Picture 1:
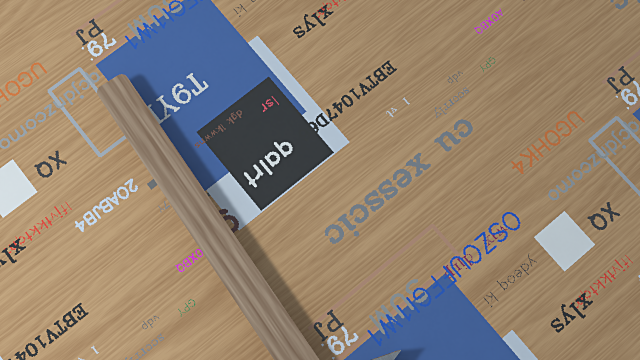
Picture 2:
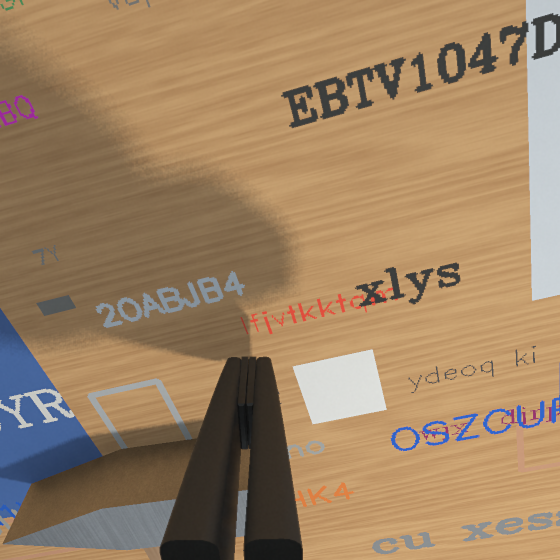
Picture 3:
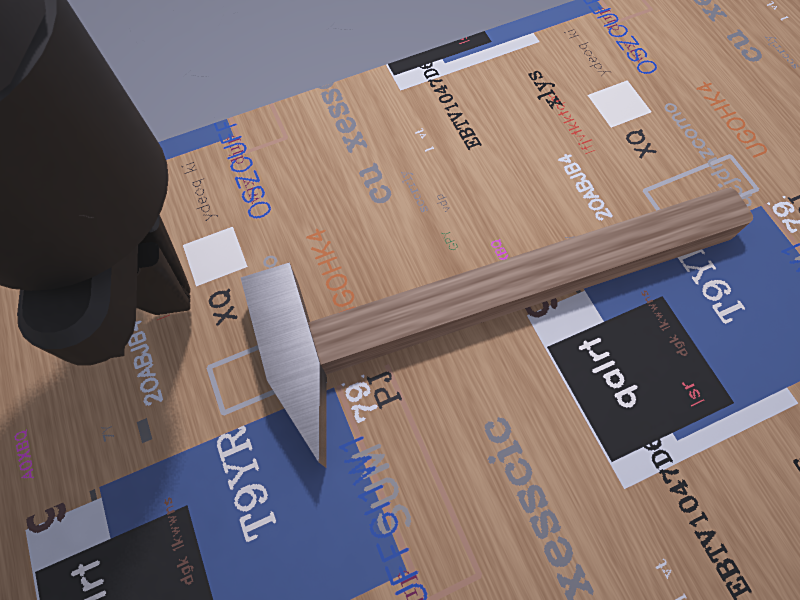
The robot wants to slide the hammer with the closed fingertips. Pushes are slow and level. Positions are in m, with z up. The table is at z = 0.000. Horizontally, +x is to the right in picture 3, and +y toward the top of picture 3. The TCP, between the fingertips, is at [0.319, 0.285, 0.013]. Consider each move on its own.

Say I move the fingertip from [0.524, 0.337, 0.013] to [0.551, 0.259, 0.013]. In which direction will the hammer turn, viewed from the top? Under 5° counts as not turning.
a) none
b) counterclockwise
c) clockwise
c

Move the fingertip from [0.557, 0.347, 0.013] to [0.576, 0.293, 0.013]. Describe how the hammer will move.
It slides, and turns clockwise by about 15° (seen from above).

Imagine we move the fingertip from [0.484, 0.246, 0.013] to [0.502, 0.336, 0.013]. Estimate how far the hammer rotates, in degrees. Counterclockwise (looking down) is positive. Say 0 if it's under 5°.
23

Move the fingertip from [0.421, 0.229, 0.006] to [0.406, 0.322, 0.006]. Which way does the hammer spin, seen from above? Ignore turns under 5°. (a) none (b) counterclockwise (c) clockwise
b

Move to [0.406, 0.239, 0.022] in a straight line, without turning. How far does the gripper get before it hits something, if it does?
About 0.039 m

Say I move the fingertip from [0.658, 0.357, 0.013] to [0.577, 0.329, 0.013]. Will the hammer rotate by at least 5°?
No.
